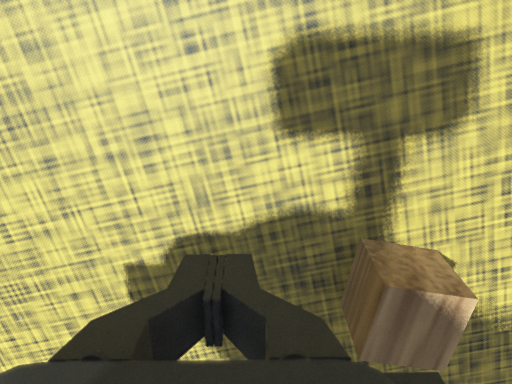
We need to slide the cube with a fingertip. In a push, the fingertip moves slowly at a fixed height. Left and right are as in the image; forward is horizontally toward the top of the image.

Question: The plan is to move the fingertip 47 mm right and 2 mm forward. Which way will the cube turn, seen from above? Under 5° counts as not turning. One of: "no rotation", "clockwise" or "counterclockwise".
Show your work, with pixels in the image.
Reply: The push goes from (219, 275) to (378, 270).
In the image, it goes mostly right.
The center of mass is at (400, 301).
The push's line passes above the center of mass.
Pushing right, above the center of mass, turns it clockwise.
Answer: clockwise

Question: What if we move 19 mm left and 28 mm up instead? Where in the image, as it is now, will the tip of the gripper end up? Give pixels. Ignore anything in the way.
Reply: (129, 346)

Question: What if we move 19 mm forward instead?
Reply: (216, 218)
